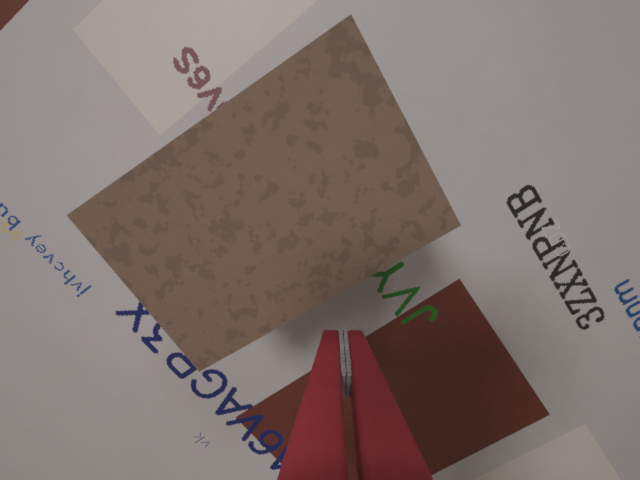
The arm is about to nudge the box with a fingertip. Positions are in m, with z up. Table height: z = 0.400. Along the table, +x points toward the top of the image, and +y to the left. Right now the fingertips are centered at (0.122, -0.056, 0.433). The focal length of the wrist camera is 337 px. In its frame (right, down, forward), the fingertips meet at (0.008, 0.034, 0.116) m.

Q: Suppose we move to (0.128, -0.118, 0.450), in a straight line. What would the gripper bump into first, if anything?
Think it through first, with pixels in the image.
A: Path of the gripper's tip: (342, 339) to (562, 358)
Height above the table: 0.033 m to 0.050 m
Nothing is in the way.
Answer: Nothing
